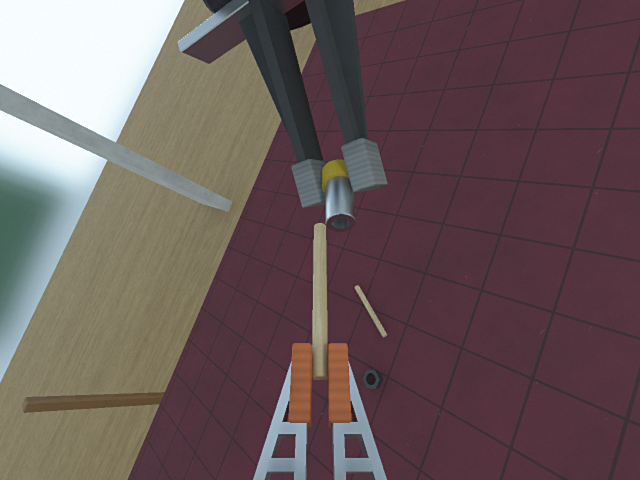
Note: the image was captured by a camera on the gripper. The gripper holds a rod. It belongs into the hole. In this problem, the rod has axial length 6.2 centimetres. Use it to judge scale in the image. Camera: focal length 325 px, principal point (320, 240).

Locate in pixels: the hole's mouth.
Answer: (340, 223)
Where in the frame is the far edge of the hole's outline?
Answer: (340, 228)
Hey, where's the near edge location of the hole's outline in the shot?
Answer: (340, 218)
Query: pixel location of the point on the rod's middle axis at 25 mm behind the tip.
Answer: (319, 276)
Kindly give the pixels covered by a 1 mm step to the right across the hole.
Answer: 2.3
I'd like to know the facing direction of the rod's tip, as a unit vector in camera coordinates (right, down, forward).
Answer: [0.00, -0.80, 0.59]
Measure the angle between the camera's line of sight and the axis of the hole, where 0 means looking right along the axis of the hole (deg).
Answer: 50.8
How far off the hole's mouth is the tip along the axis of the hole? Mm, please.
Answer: 0.8 mm
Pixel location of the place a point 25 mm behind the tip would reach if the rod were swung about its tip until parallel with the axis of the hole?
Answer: (319, 276)
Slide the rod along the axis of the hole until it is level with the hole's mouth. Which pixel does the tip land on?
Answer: (319, 224)
